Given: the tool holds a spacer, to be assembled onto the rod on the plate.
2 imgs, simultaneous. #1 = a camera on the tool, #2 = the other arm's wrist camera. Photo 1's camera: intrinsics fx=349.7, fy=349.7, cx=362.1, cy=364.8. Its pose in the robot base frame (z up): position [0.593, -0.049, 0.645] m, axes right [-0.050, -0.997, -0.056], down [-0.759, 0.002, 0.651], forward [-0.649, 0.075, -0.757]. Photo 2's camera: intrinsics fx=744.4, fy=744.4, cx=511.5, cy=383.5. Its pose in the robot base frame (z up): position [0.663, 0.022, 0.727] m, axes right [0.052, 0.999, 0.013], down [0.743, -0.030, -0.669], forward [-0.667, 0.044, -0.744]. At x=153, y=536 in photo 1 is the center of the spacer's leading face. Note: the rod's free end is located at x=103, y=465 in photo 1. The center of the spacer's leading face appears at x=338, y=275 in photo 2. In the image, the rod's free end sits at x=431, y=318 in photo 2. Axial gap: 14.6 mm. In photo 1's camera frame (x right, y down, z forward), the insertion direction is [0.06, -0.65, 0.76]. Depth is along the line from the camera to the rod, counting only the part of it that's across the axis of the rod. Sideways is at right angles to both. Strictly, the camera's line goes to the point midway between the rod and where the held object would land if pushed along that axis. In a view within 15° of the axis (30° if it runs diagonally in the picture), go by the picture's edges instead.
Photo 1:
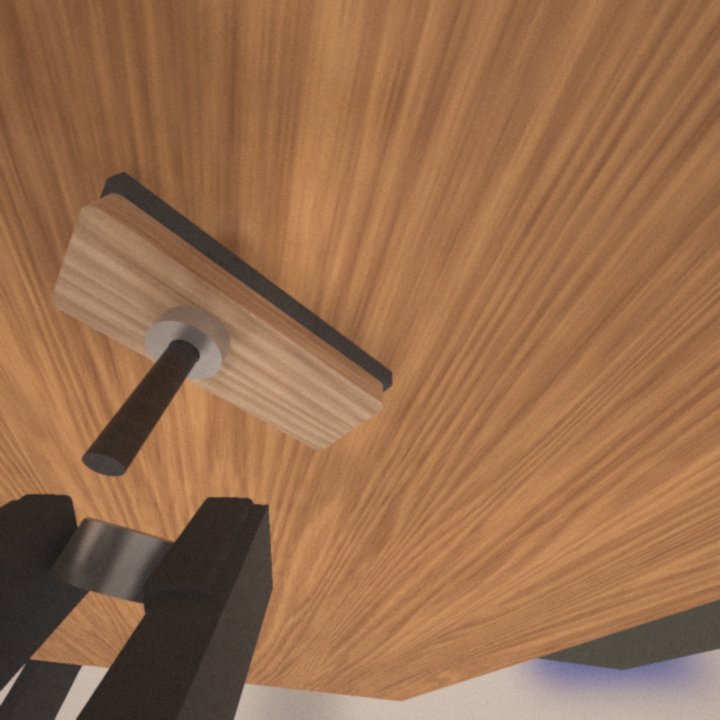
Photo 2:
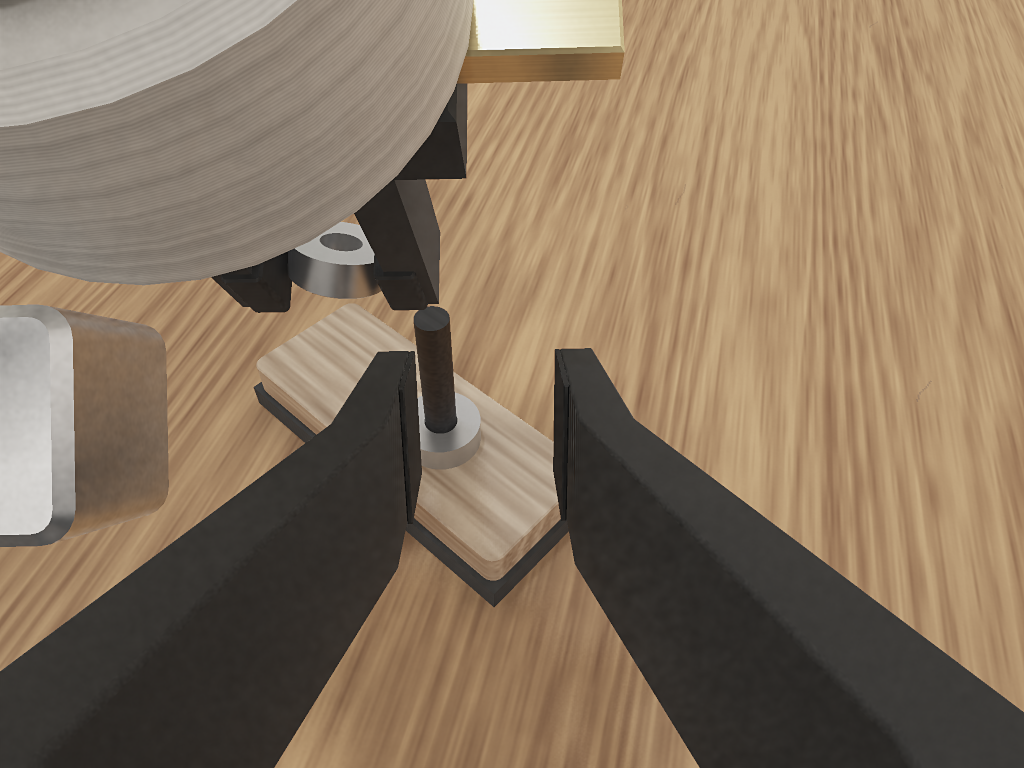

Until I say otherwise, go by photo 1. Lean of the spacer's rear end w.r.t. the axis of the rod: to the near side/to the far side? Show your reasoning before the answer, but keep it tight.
If it were straight, the spacer would be seen about 71° from end-on
It's seen about 89° from end-on
Its rear end leans 89 - 71 = 18° to the far side, so its leading end points to the near side
So: far side
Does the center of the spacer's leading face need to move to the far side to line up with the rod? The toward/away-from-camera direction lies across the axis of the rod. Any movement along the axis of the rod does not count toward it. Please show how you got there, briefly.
Photo 1: leading end at x=153, y=536, rod at x=103, y=465
Photo 2: leading end at x=338, y=275, rod at x=431, y=318
Let g be the gap along the axis, d the offset away from photo 1's camera, and s the offset to the right in photo 1
s ≈ 14.1 mm
In photo 1 it looks 7.3 mm out along the axis: 0.91 g + 0.41 d - 0.03 s = 7.3
In photo 2 it looks -19.4 mm across the axis (right is positive): 0.7 d - 0.71 s = -19.4
Solving: g = 14.5 mm, d = -13.4 mm
So: yes
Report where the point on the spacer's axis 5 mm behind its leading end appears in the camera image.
x=136, y=569
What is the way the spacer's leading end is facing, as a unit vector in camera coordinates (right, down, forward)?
[0.23, -0.80, 0.55]
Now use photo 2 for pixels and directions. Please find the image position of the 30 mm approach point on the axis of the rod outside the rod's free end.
x=421, y=212
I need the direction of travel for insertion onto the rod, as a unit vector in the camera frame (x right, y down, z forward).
[-0.01, 0.67, 0.74]
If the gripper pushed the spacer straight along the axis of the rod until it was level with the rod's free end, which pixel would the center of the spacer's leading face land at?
x=348, y=324
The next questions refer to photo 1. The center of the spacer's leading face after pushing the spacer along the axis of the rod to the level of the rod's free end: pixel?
x=189, y=463
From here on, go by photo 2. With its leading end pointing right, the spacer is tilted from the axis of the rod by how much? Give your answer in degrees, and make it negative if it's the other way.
-13
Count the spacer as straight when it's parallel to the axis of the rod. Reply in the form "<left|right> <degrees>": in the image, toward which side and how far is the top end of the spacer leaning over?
right 13
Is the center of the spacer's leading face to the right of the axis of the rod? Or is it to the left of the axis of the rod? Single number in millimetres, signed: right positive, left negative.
-19.3
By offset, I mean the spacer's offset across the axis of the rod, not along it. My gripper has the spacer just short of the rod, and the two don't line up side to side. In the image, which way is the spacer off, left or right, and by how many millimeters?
Left, 19.3 mm
